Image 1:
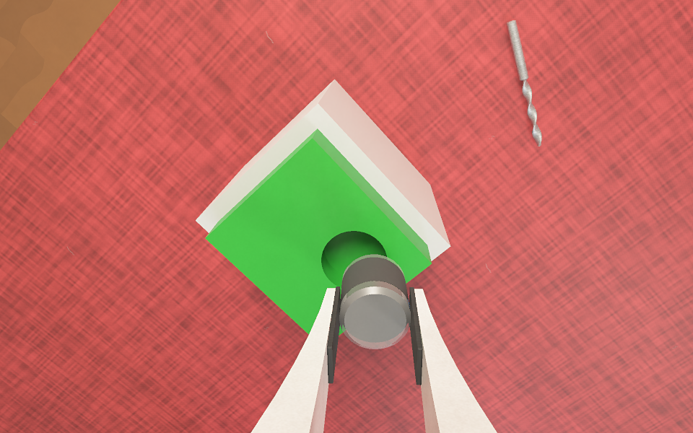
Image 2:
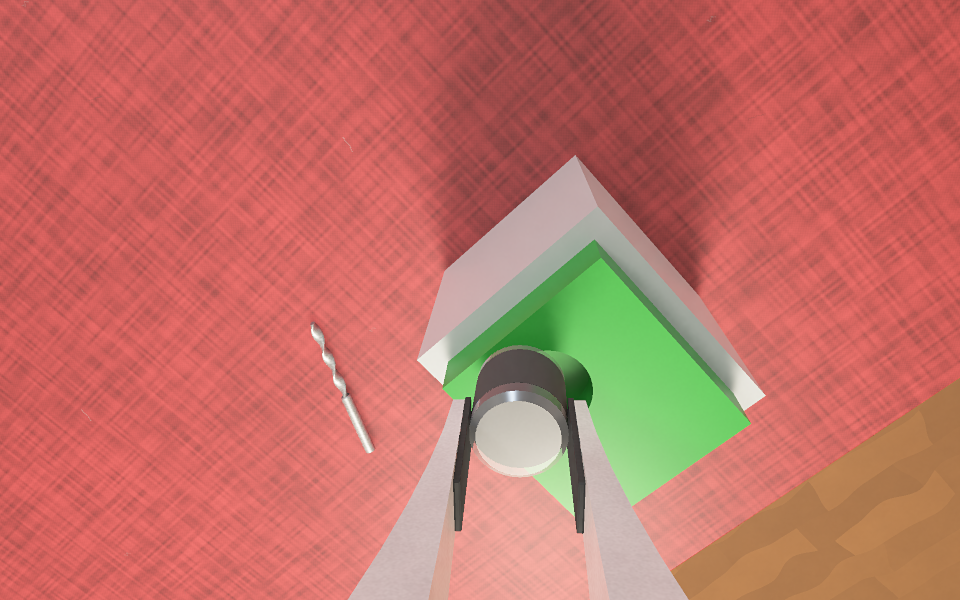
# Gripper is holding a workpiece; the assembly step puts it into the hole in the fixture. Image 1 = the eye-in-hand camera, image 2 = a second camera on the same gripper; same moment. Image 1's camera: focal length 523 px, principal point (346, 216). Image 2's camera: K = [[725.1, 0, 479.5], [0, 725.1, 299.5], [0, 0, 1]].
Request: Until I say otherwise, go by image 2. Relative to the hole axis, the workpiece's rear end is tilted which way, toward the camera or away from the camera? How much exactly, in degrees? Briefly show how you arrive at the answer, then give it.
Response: If it were straight, the workpiece would be seen about 27° from end-on
It's seen about 28° from end-on
Its rear end leans 28 - 27 = 1° away from the camera, so its leading end points toward the camera
Answer: Away, 1°
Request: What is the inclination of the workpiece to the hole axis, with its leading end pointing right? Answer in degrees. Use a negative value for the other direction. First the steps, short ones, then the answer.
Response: Leading end at (521, 382)
30 mm back along its center line: (518, 432)
If it were straight, that would be at (521, 432)
The difference has a component of 2.6 px left
At about 3.64 px/mm, that's 2.6 / 3.64 = 0.7 mm
Its rear end leans asin(0.7 / 30) = 1° that way, so its leading end points right
Answer: 1
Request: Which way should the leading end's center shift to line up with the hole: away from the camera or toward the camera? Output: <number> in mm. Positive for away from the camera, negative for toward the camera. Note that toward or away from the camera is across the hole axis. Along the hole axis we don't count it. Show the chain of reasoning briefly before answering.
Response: Image 2: leading end at (521, 382), hole at (547, 391)
Image 1: leading end at (373, 281), hole at (354, 261)
Let g be the gap along the axis, d the offset away from image 2's camera, and s the offset to the right in image 2
s ≈ -8.2 mm
In image 2 it looks -3.5 mm out along the axis: 0.47 g + 0.88 d + 0.03 s = -3.5
In image 1 it looks 7.7 mm out along the axis: 0.43 g - 0.89 d + 0.12 s = 7.7
Solving: g = 6.0 mm, d = -6.9 mm
Answer: 6.9
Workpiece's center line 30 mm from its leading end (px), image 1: (375, 317)
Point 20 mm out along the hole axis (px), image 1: (352, 282)
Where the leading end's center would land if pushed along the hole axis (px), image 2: (521, 373)
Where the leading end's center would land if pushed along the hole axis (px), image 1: (373, 274)
